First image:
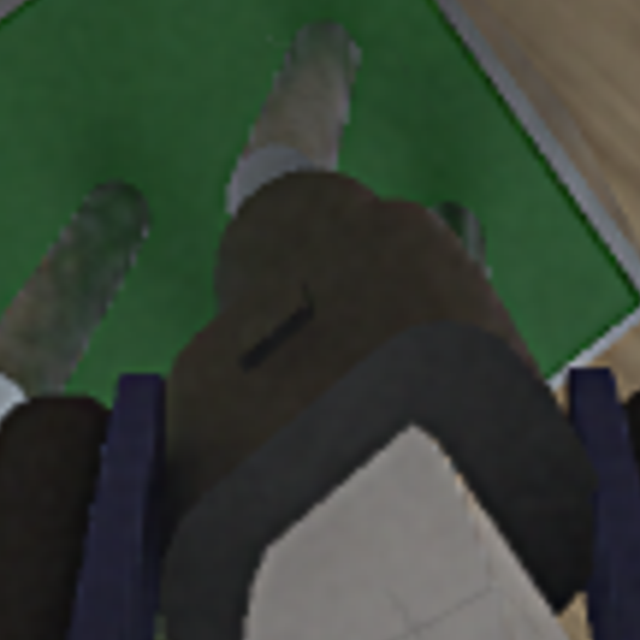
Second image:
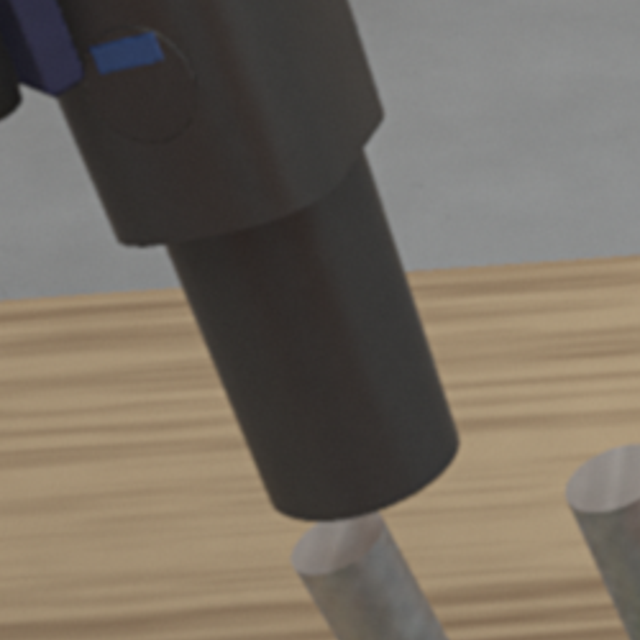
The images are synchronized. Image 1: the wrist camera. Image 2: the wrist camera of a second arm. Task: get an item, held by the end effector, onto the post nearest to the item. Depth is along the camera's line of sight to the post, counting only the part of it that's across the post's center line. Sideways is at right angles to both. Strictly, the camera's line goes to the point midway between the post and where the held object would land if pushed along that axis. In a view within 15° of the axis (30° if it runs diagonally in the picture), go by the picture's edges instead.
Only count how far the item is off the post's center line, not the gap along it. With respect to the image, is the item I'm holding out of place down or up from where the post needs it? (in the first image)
down
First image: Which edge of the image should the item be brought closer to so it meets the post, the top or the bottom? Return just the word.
top
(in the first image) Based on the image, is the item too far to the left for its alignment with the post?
No
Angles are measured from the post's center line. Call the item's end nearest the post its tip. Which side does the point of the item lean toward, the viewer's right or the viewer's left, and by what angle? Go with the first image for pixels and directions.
The viewer's left, 8°
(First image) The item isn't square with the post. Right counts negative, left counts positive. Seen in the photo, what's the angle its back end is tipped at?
-8°
